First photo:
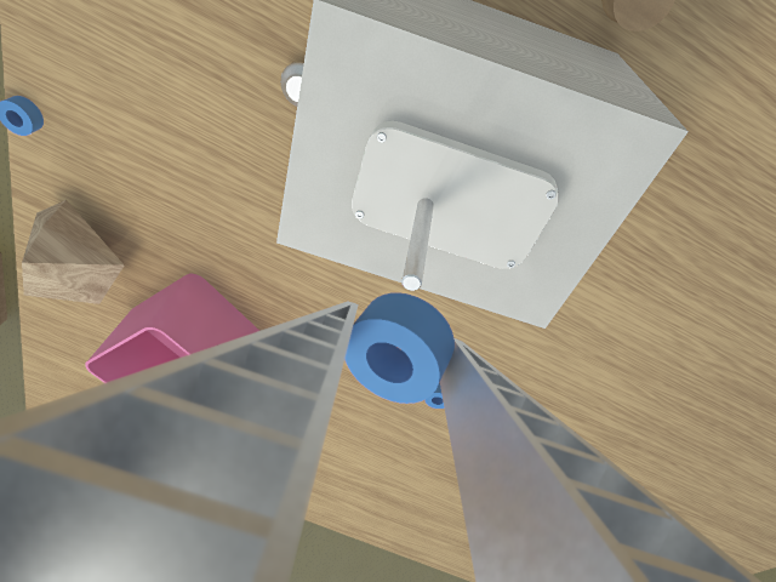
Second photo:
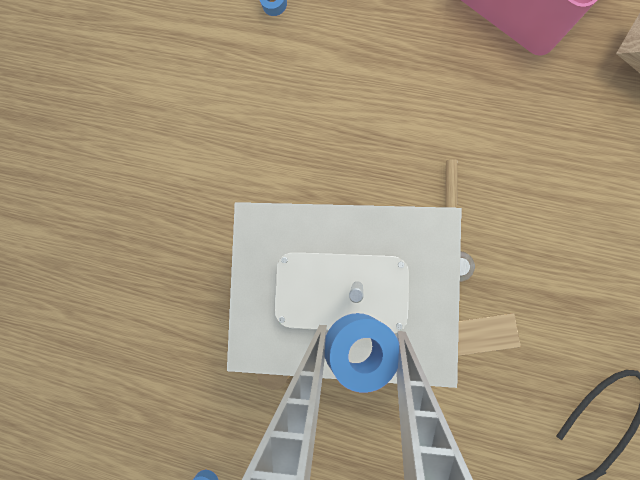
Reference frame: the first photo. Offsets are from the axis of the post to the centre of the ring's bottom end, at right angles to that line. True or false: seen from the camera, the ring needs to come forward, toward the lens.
False
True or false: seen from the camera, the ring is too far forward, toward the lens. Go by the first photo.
True
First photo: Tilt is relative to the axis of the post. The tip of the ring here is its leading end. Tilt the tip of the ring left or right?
Left
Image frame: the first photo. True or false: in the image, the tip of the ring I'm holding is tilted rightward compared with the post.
True
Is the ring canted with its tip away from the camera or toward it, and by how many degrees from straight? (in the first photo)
Tip away from the camera, 4.0°
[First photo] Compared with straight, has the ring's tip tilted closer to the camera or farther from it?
Farther from the camera.
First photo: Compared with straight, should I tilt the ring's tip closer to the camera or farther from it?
Closer to the camera.
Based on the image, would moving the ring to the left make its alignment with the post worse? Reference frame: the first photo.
No
